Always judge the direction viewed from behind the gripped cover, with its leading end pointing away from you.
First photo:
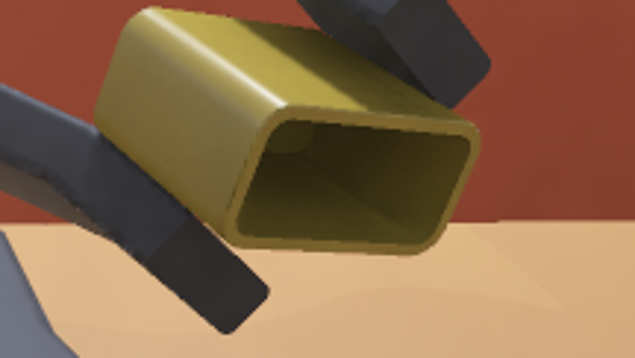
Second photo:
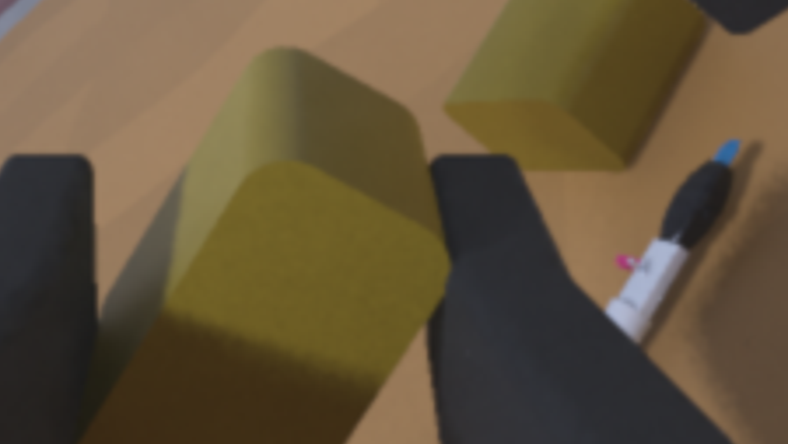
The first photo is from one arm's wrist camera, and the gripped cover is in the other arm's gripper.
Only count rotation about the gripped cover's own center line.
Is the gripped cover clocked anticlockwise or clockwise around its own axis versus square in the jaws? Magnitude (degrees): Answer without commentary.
clockwise, 31°

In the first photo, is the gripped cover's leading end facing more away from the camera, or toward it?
toward
